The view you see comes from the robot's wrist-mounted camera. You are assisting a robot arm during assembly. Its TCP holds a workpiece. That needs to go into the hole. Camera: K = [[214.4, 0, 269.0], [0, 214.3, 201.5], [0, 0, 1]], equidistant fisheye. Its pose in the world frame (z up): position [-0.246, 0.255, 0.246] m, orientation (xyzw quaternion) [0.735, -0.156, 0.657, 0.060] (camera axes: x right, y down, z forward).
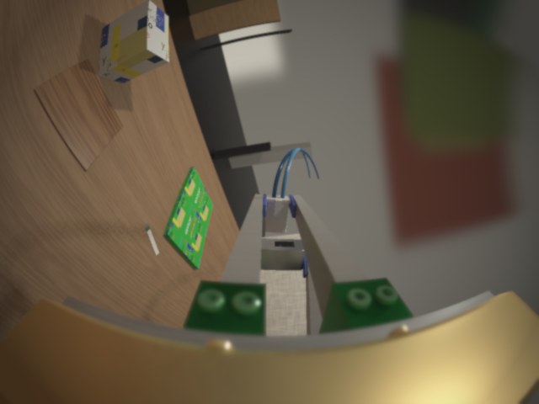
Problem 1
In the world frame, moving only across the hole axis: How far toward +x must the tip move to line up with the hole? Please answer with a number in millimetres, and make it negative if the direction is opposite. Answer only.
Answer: 1
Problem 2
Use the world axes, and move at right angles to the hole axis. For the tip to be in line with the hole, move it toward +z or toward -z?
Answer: +z
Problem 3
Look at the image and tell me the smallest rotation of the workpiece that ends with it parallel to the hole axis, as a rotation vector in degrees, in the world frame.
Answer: [-2, 0, -1]
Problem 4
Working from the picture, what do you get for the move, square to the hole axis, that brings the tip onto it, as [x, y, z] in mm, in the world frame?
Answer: [0.7, -1.4, 7.2]
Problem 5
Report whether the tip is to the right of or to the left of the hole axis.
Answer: Left
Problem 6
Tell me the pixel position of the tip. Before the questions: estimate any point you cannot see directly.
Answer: (275, 230)
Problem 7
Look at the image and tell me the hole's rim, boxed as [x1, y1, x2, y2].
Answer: [274, 240, 294, 247]
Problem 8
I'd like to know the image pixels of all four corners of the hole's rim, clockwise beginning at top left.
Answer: (274, 240), (293, 241), (294, 247), (274, 246)
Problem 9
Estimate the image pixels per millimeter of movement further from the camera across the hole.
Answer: 0.6
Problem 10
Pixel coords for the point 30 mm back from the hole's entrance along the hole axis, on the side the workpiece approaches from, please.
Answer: (286, 206)
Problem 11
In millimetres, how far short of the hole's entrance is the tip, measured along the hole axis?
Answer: 12 mm
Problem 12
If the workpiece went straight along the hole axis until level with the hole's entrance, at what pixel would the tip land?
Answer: (274, 243)
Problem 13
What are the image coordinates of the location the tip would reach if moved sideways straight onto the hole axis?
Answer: (285, 230)
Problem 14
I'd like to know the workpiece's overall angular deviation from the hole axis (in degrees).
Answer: 2.1
